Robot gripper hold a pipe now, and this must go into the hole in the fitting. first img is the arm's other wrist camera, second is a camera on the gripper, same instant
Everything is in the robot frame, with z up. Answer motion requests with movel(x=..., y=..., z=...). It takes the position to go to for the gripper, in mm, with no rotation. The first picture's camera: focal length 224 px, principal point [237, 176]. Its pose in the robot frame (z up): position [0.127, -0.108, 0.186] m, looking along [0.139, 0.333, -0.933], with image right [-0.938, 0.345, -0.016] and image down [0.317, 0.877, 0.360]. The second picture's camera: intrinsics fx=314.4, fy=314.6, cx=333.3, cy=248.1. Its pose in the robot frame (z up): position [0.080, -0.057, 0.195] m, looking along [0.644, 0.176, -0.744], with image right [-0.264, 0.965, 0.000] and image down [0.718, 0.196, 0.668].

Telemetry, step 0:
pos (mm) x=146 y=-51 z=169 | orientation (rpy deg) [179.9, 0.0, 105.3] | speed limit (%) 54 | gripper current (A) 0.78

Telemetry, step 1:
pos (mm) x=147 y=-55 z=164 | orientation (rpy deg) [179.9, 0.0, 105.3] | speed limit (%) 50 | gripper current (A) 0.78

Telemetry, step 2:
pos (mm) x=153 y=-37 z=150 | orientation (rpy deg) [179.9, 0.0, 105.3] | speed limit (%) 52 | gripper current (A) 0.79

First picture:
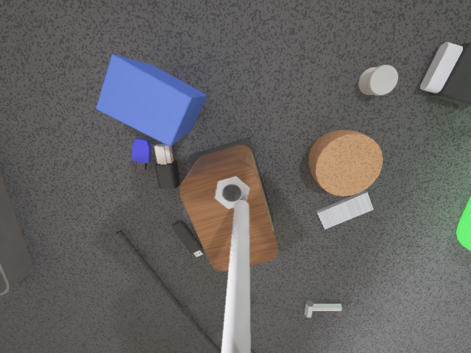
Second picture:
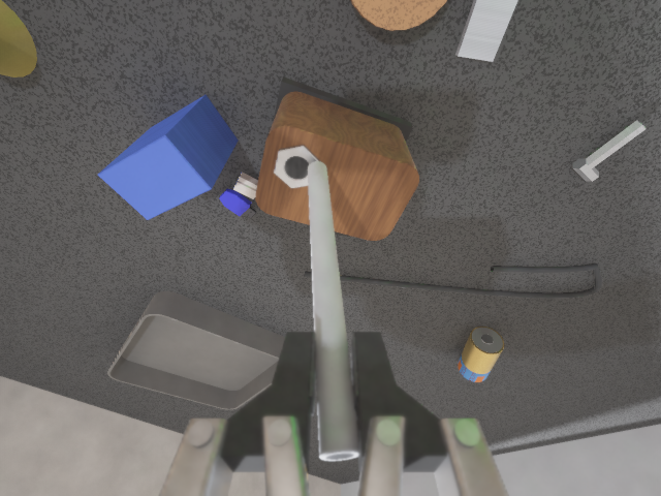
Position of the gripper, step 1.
x=147 y=-55 z=164
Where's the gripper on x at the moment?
153 mm
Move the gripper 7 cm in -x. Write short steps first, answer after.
Now at x=153 y=-37 z=150
Move by x=-70 y=0 z=0
x: 153 - 70 = 83
y: -37 + 0 = -37
z: 150 + 0 = 150
=> movel(x=83, y=-37, z=150)
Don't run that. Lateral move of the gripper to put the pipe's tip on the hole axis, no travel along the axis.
movel(x=156, y=-46, z=150)
